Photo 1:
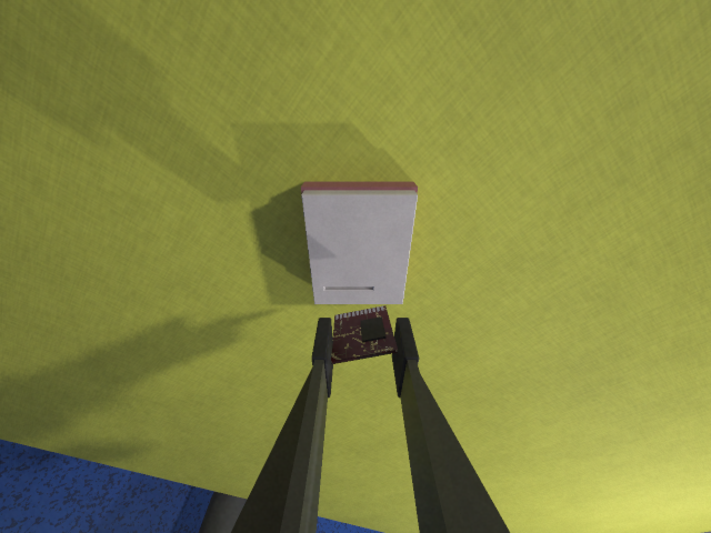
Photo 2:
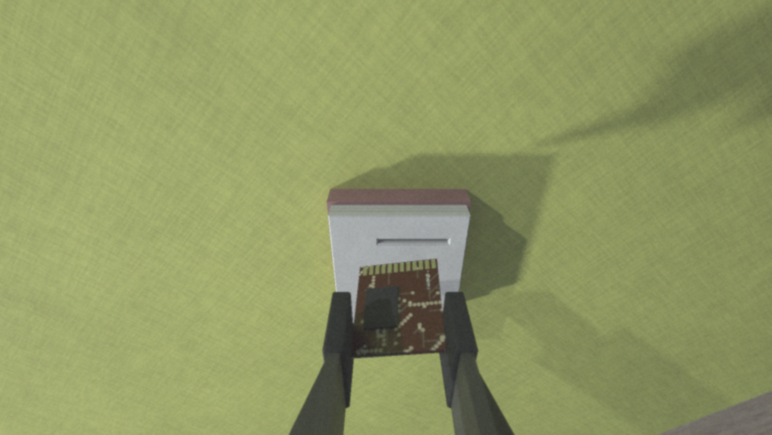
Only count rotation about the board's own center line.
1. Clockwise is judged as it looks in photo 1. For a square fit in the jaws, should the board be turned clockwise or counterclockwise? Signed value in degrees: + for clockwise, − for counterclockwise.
11
